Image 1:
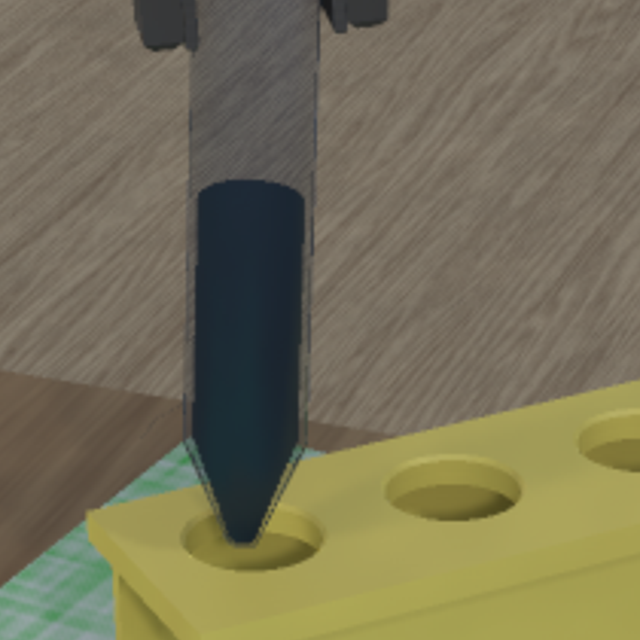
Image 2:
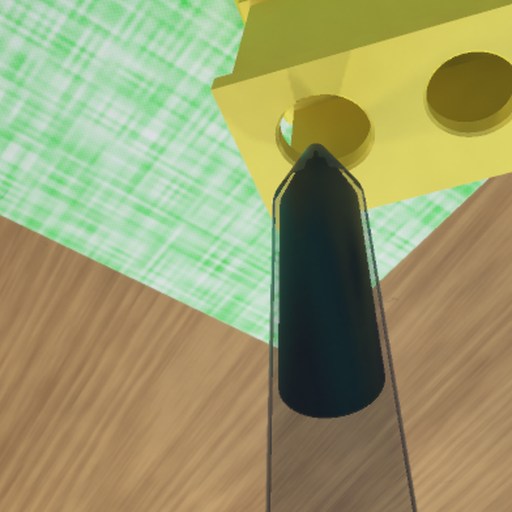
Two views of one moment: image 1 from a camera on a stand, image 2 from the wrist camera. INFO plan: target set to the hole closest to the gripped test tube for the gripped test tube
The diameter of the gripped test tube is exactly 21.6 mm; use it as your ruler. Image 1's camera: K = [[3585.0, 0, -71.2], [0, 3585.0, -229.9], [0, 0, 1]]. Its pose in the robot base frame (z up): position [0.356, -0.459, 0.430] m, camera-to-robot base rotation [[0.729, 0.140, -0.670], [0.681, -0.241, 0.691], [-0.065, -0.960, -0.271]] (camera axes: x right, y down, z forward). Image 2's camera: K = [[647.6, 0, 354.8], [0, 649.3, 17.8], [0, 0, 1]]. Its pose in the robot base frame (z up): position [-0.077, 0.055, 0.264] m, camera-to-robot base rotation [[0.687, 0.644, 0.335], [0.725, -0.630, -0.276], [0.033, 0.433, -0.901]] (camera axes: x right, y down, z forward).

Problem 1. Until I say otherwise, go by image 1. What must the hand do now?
Swing the gripped test tube's tail end 4° left, pivoting on its leading end. Shift the gripped test tube 2.1 mm right and 4.4 mm away from the camera. Then push it straight in.
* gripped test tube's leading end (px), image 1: (242, 541)
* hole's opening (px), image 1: (253, 535)
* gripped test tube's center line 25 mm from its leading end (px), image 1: (245, 410)
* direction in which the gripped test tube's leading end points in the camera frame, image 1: [0.00, 0.96, 0.27]
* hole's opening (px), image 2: (325, 135)
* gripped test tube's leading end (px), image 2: (315, 151)
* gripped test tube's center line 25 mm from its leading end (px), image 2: (320, 220)
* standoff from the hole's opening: 1.2 mm
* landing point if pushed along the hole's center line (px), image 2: (315, 149)
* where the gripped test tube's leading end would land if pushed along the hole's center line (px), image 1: (242, 548)
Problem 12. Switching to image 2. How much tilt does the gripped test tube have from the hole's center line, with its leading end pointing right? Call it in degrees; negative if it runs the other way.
-4
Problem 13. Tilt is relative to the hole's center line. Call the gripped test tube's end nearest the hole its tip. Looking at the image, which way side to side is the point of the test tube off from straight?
Left
